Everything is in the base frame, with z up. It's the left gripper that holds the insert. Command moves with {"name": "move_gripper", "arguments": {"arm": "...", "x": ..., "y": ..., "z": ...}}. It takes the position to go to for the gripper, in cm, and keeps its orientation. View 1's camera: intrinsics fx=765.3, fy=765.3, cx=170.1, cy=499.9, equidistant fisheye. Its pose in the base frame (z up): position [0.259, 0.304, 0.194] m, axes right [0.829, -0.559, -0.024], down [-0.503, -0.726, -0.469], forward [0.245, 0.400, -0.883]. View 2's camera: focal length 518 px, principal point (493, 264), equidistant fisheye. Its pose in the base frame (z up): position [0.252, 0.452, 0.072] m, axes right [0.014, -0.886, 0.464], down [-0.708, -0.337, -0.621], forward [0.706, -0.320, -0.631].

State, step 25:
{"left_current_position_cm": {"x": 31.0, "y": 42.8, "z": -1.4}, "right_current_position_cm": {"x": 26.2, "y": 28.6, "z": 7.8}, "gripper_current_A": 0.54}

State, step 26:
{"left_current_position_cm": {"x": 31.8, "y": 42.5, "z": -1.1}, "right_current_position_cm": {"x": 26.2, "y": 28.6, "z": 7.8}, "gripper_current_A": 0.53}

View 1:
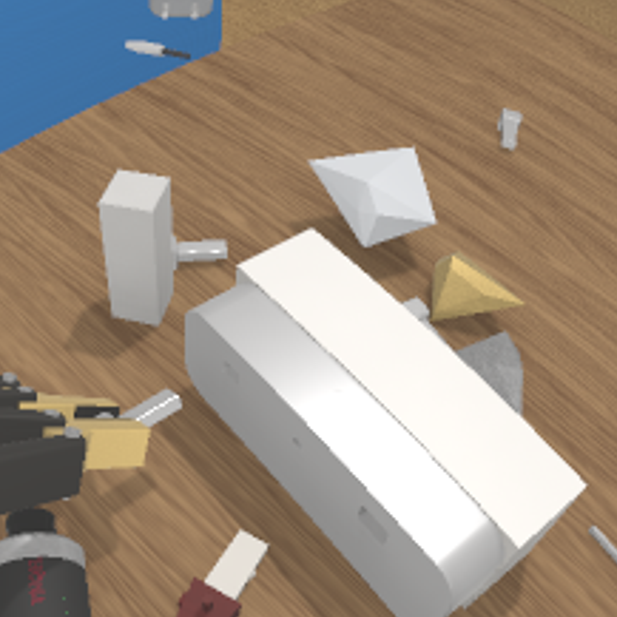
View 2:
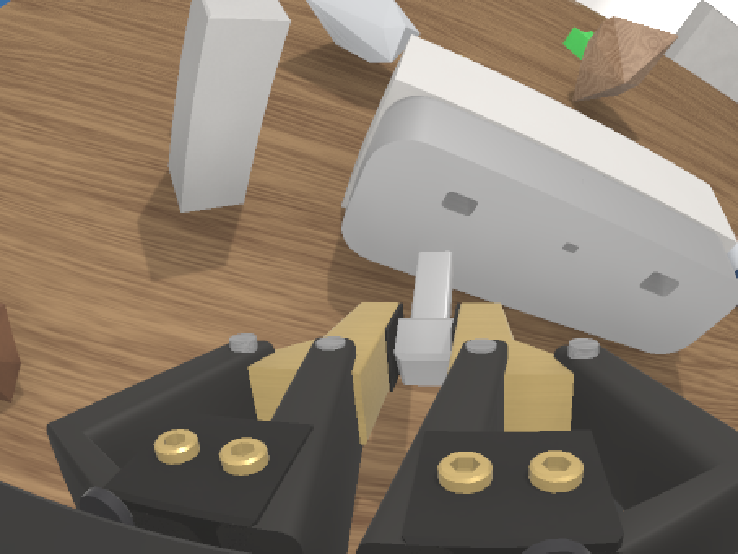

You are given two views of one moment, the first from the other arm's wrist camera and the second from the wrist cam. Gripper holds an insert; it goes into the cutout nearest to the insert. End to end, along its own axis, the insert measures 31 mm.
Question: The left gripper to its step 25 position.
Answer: {"name": "move_gripper", "arguments": {"arm": "left", "x": 31.0, "y": 42.8, "z": -1.4}}

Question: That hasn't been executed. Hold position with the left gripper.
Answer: {"name": "move_gripper", "arguments": {"arm": "left", "x": 31.8, "y": 42.5, "z": -1.1}}
